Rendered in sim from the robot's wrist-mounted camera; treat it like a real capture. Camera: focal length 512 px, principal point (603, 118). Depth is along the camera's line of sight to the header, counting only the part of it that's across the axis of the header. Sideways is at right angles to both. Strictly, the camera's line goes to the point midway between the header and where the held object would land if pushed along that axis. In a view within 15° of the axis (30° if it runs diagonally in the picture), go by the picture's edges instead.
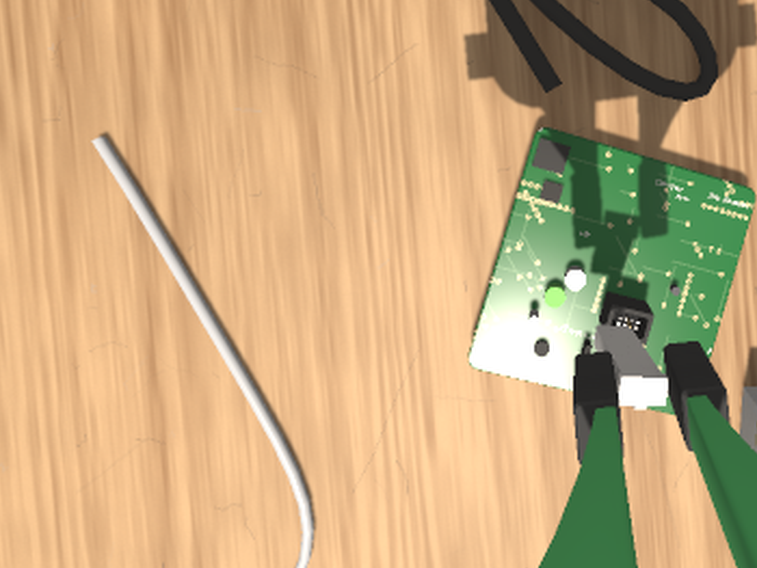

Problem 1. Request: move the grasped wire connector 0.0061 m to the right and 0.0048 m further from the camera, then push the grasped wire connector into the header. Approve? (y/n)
No. Swing the grasped wire connector's back end 5° to the left and 5° nearer to the camera, pivoting on its tip. Turn it 9° clockwise, as seen from its back end. Then make that move, and slide it straight in.

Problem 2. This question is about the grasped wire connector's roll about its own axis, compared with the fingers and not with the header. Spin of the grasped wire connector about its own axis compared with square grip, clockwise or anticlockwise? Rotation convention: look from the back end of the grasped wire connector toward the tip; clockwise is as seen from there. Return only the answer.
clockwise

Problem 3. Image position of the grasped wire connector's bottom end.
(612, 335)

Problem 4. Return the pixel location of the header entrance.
(629, 325)

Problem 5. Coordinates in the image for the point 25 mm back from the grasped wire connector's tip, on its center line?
(637, 381)

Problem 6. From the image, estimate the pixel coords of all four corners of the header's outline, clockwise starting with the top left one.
(615, 310), (649, 318), (642, 340), (609, 331)

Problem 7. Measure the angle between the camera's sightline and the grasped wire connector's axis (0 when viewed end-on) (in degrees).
30°

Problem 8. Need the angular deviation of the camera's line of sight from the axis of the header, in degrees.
25°

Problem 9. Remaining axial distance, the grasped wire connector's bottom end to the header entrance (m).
0.0125 m

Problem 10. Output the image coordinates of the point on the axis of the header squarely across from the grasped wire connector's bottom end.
(636, 342)

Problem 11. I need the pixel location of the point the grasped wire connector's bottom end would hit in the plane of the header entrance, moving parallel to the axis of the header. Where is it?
(606, 319)

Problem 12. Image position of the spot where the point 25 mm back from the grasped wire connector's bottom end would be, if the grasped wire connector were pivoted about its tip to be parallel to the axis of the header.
(626, 378)
